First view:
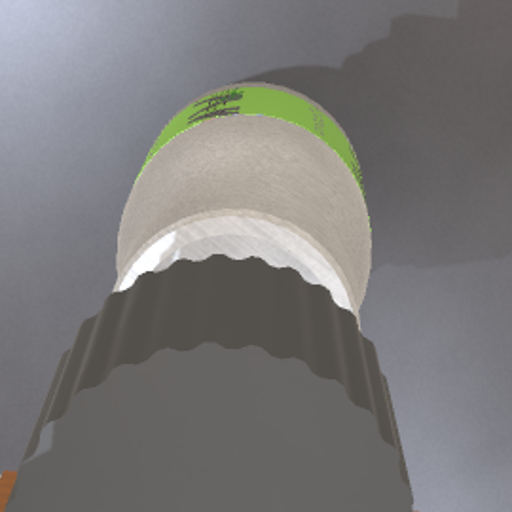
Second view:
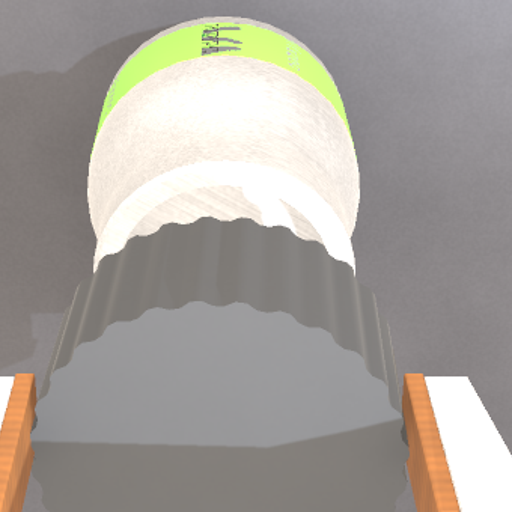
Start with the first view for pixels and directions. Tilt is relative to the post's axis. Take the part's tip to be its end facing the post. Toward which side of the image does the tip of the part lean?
Left
